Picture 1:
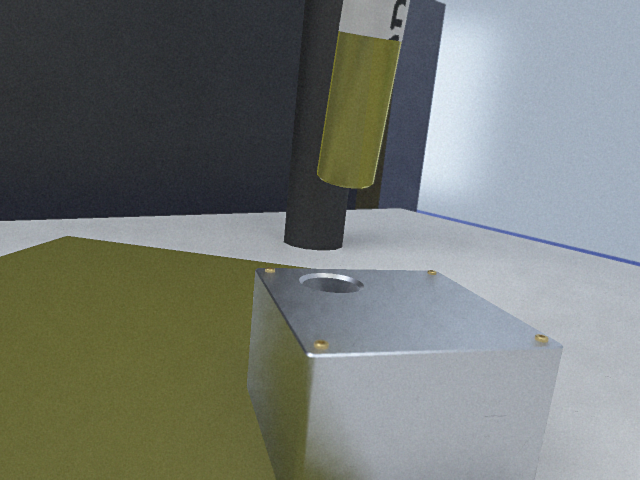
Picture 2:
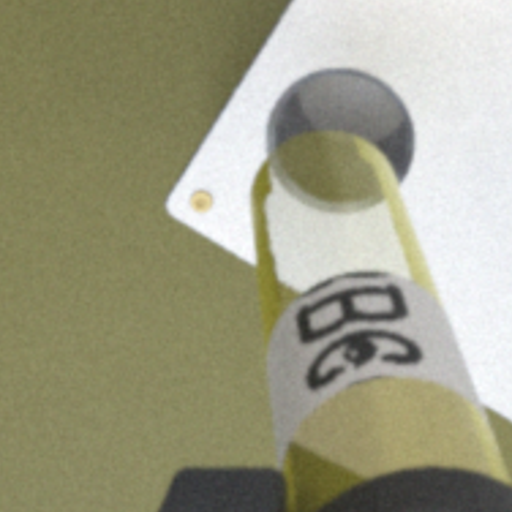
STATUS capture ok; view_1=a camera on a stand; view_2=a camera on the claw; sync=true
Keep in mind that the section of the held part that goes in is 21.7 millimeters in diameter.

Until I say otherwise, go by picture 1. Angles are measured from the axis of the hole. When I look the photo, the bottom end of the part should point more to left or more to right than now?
right
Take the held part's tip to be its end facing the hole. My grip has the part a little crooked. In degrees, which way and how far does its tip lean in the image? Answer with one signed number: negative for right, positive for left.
4°
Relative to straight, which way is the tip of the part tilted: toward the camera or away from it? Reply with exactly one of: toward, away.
away
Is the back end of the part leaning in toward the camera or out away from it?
toward
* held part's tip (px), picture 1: (344, 180)
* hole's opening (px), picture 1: (331, 282)
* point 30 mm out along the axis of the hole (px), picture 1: (339, 207)
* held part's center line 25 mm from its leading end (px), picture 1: (356, 113)
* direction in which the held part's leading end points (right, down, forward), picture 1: [-0.15, 0.91, 0.39]
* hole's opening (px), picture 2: (340, 141)
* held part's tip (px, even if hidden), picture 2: (324, 198)
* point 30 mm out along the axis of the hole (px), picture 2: (327, 186)
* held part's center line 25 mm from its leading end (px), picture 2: (340, 267)
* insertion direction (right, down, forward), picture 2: [-0.02, -0.25, 0.97]
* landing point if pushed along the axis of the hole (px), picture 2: (342, 136)
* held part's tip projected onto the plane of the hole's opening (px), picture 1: (333, 282)
